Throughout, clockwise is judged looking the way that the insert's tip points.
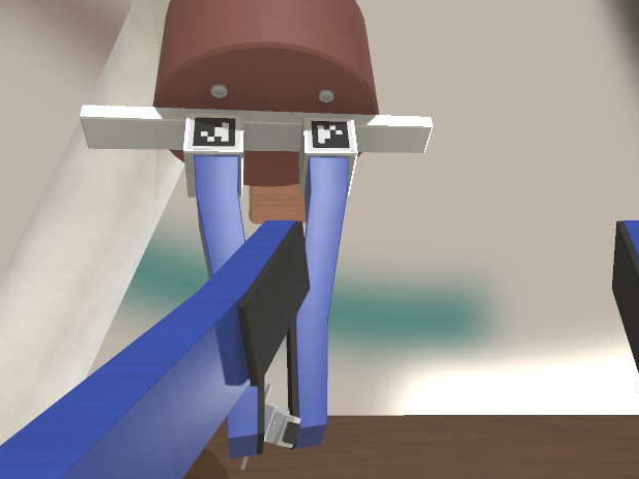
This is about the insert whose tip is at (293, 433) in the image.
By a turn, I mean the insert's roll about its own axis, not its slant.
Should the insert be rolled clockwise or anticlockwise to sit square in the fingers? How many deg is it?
19 deg clockwise
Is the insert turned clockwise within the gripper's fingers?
No
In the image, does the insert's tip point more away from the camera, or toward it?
Toward
